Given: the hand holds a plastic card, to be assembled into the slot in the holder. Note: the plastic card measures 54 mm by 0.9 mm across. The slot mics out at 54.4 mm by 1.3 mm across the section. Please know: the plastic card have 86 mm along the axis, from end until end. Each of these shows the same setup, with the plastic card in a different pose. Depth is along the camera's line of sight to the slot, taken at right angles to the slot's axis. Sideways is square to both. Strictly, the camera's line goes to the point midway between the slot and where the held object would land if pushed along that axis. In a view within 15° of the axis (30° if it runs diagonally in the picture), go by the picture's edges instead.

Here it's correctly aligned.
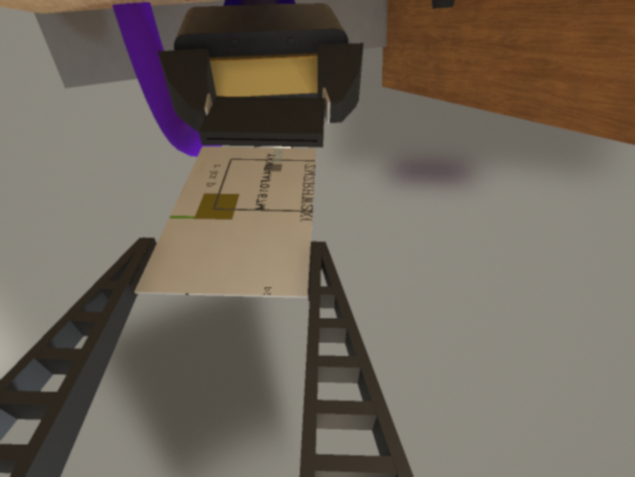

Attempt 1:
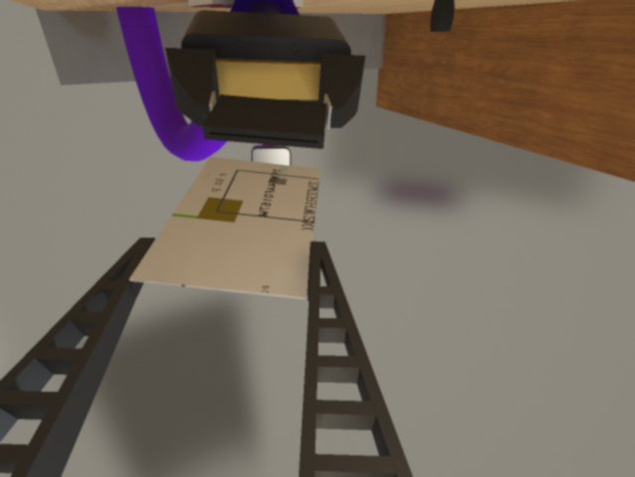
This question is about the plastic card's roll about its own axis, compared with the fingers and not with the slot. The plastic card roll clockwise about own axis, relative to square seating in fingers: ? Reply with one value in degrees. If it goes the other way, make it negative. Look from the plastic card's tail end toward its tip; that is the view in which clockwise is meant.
5
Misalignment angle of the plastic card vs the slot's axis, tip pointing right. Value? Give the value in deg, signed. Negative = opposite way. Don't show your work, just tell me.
3
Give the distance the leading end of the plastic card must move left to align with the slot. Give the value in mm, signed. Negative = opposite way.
4
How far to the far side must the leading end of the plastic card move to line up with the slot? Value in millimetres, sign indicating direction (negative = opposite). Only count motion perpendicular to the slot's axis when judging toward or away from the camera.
-6
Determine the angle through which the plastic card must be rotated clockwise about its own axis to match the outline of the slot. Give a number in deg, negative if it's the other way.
-1
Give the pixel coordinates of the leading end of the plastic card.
[265, 163]
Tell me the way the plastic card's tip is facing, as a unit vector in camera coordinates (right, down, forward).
[0.06, -0.62, 0.78]
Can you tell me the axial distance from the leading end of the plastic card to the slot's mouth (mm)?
13 mm

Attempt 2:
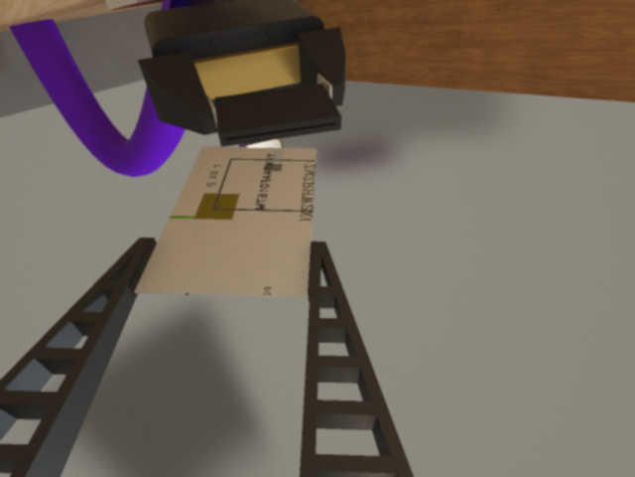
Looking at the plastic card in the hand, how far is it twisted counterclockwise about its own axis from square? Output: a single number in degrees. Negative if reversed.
0
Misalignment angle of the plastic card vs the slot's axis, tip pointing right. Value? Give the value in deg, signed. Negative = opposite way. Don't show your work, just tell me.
14
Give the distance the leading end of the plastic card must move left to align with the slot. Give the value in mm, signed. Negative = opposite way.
-13
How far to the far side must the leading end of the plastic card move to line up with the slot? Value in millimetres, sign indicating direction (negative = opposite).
-1
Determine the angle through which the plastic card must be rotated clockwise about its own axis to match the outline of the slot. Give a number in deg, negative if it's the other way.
-2
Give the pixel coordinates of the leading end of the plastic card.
[259, 148]
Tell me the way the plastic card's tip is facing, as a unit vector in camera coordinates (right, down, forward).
[0.03, -0.72, 0.70]
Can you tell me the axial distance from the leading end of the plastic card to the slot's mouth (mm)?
8 mm

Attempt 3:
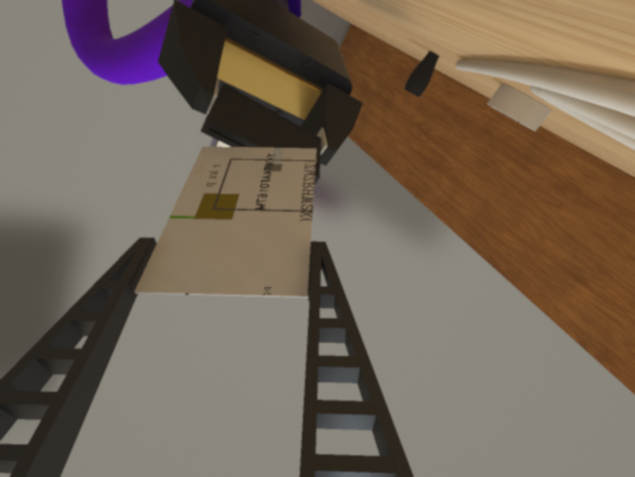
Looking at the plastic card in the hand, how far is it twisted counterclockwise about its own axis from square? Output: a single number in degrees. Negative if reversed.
0
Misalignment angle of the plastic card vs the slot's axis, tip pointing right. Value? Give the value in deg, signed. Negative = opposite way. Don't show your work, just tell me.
0
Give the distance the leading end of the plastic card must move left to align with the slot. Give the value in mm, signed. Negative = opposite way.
-2
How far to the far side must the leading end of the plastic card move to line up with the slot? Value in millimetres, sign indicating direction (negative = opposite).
5
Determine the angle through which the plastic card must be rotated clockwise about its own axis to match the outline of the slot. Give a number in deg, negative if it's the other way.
31
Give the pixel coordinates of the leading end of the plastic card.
[259, 148]
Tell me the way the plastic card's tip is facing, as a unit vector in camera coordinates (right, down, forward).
[0.03, -0.72, 0.70]
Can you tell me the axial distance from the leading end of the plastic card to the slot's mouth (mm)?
2 mm

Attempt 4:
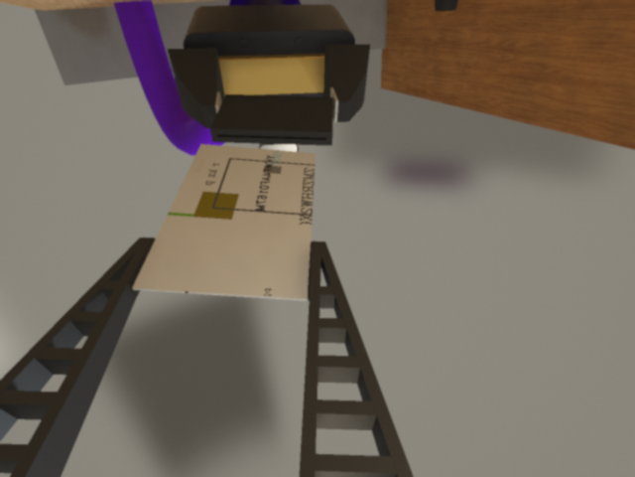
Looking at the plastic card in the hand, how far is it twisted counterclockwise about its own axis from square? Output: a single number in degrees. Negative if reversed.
-4
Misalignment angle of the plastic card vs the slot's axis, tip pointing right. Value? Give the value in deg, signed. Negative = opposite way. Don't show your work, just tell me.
0
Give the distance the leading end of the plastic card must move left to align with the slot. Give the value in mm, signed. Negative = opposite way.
-5
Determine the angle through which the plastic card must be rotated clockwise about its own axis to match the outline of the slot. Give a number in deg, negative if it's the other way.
-3
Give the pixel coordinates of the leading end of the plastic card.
[258, 149]
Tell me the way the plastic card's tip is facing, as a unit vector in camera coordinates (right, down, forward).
[0.02, -0.71, 0.70]
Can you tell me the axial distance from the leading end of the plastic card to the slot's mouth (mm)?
12 mm

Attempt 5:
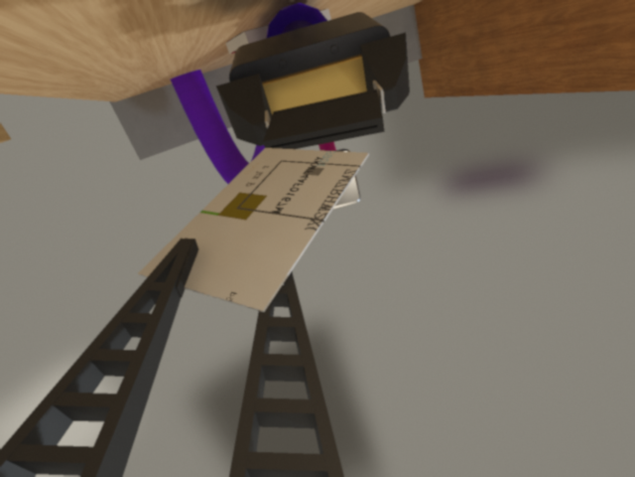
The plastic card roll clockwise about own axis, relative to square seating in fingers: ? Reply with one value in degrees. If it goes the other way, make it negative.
-14
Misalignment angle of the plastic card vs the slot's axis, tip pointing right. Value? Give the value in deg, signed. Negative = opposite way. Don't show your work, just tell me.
22
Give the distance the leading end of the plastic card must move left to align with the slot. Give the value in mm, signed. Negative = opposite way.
-4
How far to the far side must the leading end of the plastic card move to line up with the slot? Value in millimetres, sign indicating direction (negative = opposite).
1
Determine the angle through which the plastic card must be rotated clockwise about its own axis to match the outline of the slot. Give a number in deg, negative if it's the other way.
-1
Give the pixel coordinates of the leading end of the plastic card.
[313, 150]
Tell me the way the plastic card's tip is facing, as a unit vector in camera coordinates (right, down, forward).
[0.43, -0.67, 0.60]
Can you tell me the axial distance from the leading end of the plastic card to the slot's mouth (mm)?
18 mm

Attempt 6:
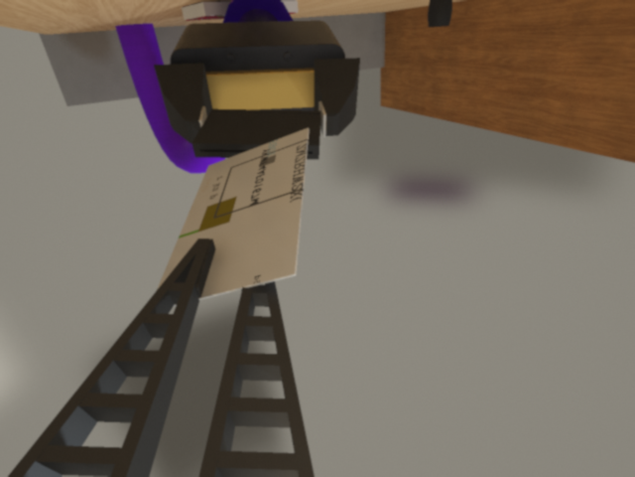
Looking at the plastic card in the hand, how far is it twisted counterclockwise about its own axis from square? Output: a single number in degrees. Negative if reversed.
23
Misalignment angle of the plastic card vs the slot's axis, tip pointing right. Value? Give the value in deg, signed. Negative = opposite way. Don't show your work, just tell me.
-1
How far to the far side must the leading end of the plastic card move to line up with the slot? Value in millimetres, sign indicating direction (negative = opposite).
2
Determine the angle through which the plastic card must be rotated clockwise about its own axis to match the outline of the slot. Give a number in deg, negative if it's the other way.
23
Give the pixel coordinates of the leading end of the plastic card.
[256, 148]
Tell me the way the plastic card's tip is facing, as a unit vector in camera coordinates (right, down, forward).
[0.03, -0.72, 0.70]
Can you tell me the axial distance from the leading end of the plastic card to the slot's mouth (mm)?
1 mm

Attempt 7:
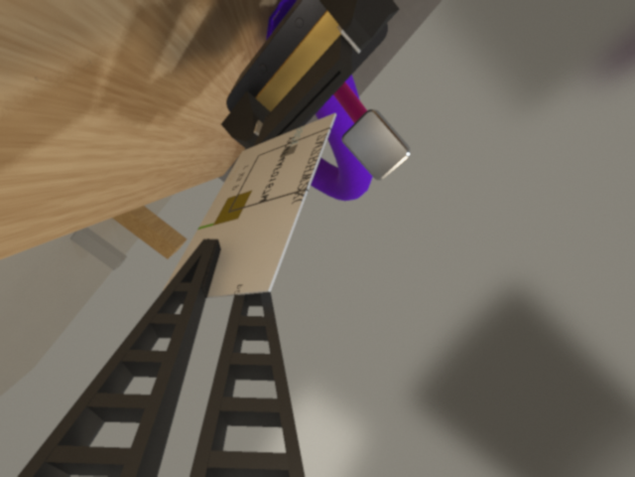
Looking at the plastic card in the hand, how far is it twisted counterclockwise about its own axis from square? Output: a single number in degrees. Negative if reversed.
32
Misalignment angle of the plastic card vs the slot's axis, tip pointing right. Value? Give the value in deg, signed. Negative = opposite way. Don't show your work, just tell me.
7
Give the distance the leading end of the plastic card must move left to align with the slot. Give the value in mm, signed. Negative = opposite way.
-3
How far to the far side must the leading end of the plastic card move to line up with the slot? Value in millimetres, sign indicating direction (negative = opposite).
-7
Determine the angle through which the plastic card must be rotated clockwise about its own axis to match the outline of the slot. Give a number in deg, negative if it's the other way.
-16
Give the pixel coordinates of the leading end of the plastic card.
[285, 134]
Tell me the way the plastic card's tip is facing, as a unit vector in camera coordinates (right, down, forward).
[0.24, -0.78, 0.58]
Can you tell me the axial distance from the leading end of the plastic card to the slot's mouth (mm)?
7 mm
